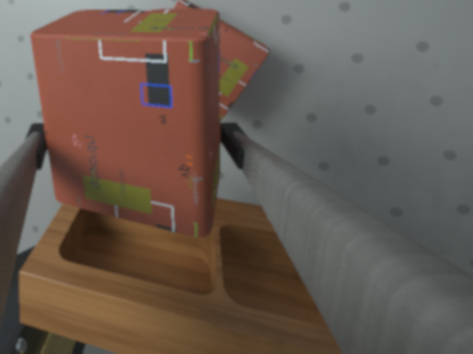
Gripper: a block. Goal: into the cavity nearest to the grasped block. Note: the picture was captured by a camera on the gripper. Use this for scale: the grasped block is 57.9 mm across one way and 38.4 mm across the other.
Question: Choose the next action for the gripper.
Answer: Tilt the block's rear end 6° to the right and 7° further from the camera, pivoting on its leading end. Turn it 8° anticlockwise, as seen from its rear end. Shift the block 7.3 mm further from the camera. Then guide it straight in.
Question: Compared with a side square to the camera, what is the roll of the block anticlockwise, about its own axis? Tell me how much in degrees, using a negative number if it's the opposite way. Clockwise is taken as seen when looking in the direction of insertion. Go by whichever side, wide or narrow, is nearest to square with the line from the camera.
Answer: -20
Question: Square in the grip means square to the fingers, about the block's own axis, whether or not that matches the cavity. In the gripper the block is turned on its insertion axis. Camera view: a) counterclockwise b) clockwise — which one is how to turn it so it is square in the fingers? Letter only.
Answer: a
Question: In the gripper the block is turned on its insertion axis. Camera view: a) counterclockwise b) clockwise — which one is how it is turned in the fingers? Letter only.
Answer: b
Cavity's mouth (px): x=139, y=237
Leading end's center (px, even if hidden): x=138, y=183
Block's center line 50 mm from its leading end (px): x=129, y=63
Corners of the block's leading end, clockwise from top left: x=93, y=145, x=219, y=167, x=208, y=240, x=52, y=200
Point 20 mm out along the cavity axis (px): x=141, y=194
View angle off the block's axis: 51°
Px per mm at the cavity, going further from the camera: 1.7
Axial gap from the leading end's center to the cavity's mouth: 29.2 mm
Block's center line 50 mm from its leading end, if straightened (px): x=143, y=58
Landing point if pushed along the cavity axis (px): x=136, y=250
